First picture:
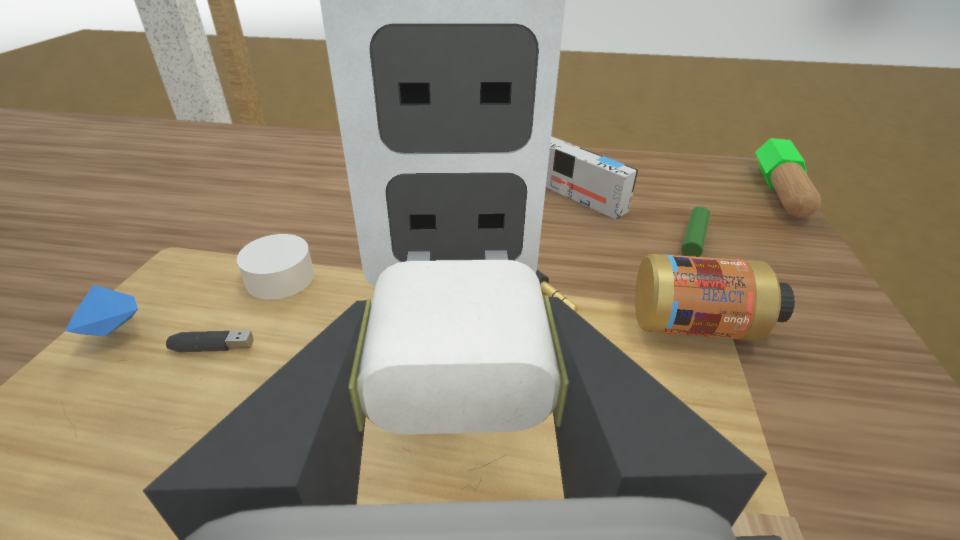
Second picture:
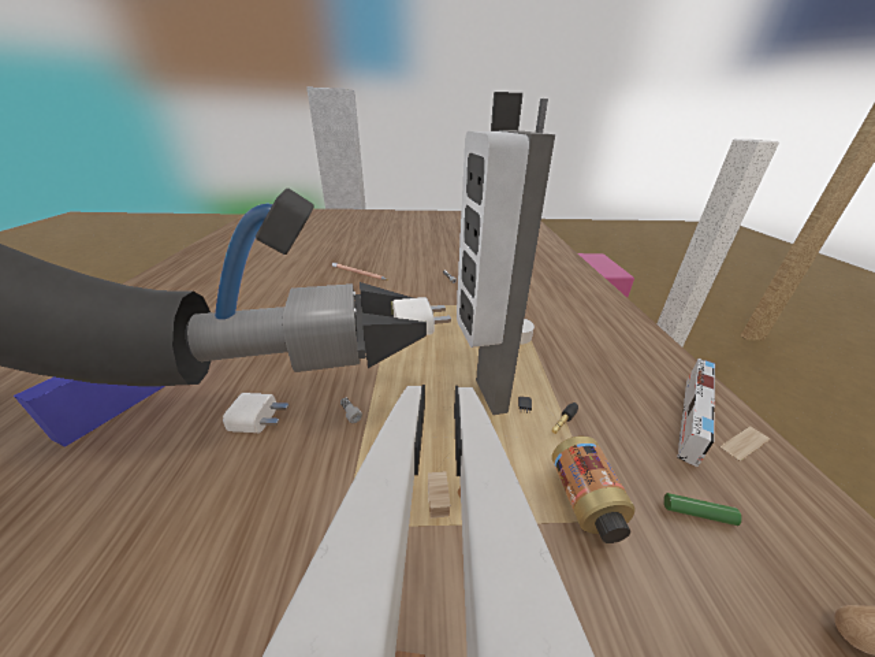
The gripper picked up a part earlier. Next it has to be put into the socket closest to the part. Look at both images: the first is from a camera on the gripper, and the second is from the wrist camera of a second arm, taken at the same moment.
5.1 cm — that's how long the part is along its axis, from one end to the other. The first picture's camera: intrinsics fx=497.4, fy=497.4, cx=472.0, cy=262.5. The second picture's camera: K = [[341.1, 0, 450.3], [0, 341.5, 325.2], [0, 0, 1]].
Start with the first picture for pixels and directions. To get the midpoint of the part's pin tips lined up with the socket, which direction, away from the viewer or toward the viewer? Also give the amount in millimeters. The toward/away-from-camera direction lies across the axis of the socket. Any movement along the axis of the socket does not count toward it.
away, 0.5 mm

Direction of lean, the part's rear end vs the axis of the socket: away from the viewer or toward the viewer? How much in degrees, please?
0°

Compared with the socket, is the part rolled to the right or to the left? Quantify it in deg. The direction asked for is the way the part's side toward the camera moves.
0°
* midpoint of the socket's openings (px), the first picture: [457, 222]
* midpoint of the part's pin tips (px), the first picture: [457, 255]
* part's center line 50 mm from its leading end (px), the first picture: [459, 396]
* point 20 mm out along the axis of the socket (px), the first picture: [457, 259]
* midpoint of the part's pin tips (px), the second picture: [447, 313]
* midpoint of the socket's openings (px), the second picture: [466, 312]
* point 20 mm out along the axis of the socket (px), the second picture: [446, 313]
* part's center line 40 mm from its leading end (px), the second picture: [407, 317]
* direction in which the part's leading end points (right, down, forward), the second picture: [0.97, -0.11, 0.23]
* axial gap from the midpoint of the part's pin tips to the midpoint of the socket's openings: 18.7 mm
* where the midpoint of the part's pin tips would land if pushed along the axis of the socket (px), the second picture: [466, 311]
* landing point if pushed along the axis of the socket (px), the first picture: [457, 221]
